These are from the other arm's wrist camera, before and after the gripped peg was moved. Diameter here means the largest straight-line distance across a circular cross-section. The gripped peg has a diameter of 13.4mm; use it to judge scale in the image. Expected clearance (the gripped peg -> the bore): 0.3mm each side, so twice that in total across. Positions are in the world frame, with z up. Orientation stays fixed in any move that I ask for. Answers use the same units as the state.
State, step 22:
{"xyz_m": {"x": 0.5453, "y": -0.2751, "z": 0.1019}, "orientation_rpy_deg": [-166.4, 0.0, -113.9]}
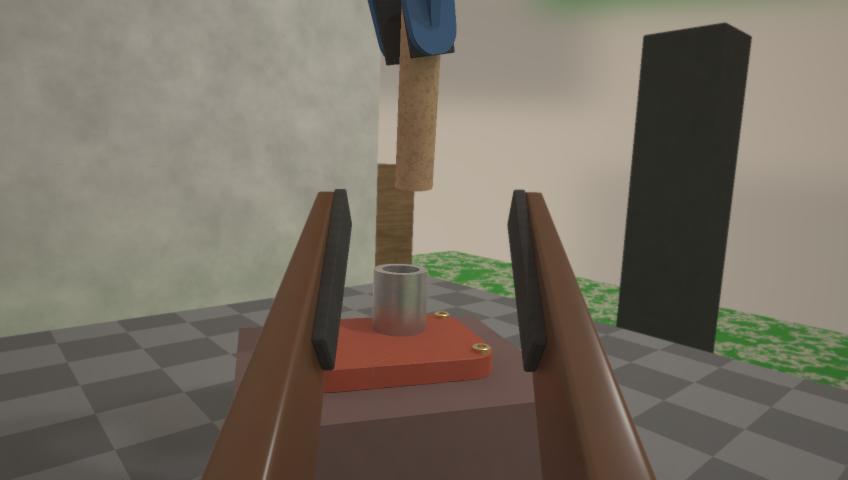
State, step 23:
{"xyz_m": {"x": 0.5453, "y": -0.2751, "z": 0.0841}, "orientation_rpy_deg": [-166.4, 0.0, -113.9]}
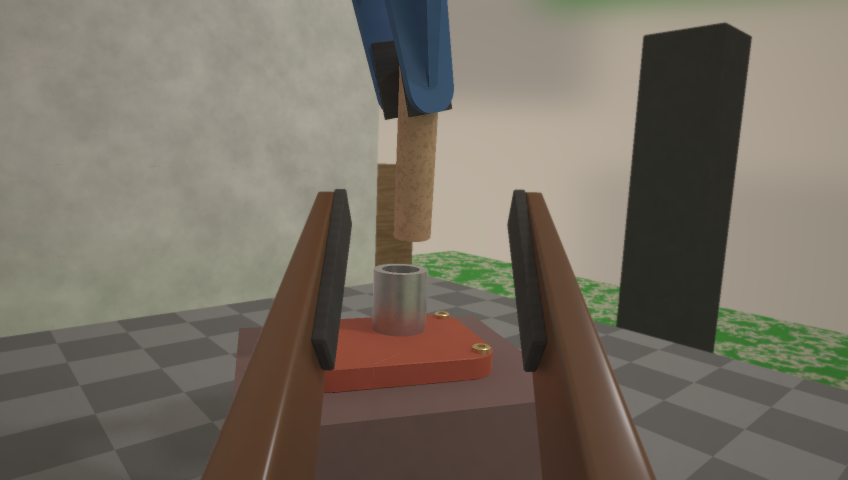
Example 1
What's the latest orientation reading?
[-166.4, 0.0, -113.9]
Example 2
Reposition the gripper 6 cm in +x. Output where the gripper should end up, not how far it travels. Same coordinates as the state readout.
{"x": 0.6053, "y": -0.2751, "z": 0.0841}
